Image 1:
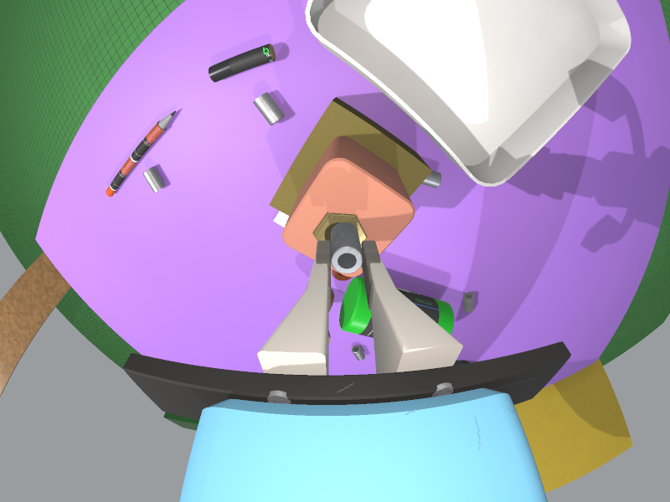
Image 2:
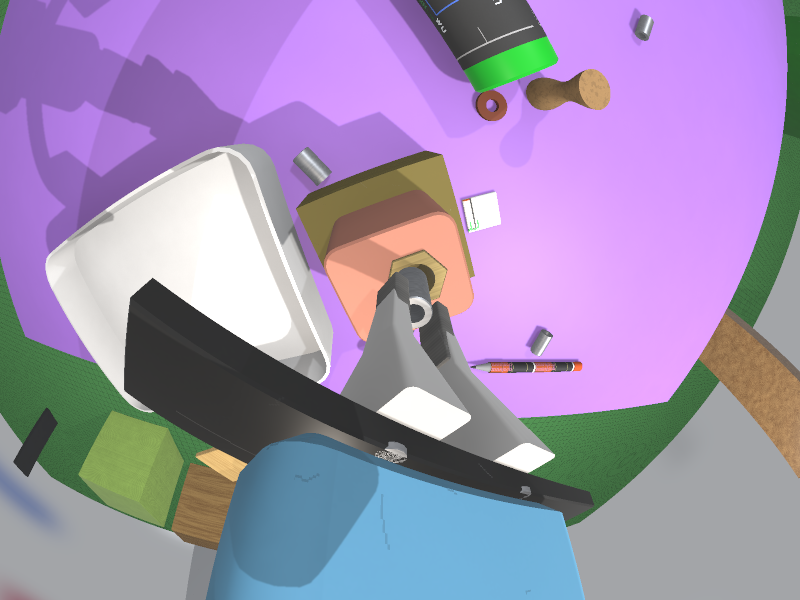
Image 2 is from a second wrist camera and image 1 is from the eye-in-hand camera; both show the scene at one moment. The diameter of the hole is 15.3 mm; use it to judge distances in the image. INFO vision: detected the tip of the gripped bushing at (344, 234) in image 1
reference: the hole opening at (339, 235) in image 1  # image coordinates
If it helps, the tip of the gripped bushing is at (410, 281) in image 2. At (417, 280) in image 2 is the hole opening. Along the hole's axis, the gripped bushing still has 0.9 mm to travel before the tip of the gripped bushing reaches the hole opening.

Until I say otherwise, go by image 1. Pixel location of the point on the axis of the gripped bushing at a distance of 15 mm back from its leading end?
(346, 250)

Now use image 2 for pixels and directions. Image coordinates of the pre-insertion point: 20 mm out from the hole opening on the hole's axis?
(426, 305)

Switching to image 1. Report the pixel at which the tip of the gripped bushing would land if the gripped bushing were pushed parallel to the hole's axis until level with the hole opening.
(344, 233)

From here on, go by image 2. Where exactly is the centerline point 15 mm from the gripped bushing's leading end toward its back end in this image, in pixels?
(412, 300)

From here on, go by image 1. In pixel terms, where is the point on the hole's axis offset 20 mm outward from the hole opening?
(337, 261)

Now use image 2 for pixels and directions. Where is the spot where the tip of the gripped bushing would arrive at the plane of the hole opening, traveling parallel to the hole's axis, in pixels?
(410, 280)

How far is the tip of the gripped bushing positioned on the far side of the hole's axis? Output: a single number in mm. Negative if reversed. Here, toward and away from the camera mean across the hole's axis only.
-1

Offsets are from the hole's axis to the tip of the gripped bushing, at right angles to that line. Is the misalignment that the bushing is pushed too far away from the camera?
No

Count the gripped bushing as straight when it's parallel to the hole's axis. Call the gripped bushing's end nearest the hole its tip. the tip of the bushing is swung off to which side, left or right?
right

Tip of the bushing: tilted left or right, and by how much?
Right by 6.3°
